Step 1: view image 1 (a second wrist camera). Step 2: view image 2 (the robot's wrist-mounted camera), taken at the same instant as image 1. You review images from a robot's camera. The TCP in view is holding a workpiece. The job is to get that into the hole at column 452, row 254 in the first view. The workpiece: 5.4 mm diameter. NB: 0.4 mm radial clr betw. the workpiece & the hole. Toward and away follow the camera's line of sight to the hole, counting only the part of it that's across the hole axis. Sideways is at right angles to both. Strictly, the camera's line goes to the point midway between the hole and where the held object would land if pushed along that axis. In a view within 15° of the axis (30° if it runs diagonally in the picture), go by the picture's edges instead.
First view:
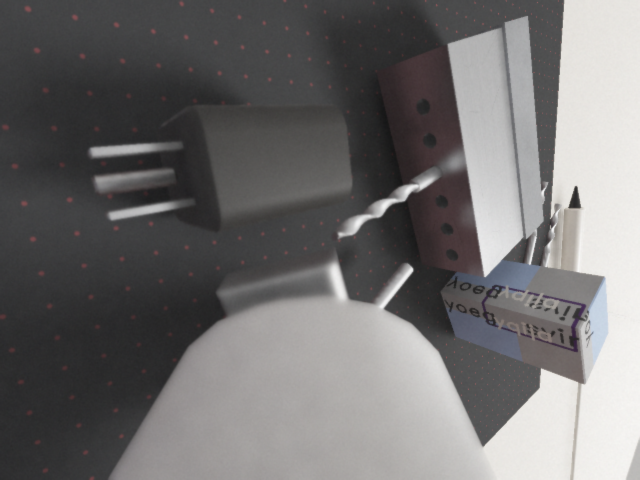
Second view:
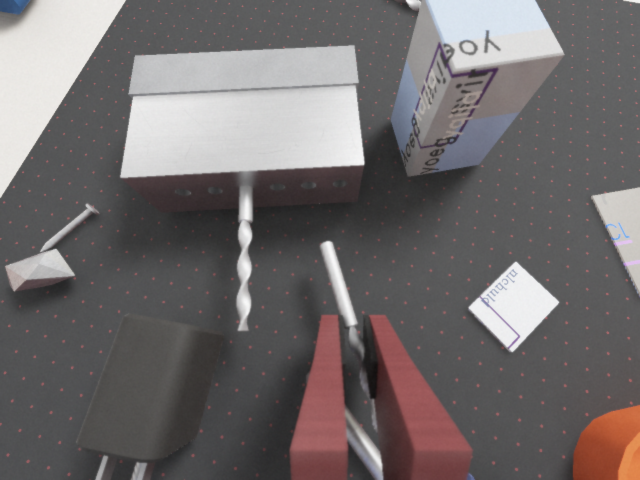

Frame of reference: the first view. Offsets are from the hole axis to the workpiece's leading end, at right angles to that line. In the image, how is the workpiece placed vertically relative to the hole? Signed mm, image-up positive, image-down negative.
+8 mm

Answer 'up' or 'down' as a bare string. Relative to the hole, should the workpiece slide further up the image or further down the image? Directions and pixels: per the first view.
down

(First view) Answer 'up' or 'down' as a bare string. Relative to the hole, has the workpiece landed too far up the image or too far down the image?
up

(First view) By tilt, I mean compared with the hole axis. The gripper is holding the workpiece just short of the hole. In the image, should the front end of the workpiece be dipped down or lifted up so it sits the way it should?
down

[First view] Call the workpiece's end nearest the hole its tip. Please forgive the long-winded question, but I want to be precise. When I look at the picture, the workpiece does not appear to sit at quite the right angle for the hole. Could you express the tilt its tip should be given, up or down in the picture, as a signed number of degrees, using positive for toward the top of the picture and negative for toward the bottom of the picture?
-9°

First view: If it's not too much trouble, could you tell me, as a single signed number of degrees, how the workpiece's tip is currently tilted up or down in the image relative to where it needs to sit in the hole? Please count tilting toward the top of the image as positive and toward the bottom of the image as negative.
+9°

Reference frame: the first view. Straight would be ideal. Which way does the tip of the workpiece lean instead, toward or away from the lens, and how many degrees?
Toward the lens, 9°

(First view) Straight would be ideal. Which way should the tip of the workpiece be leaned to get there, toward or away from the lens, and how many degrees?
Away from the lens, 9°
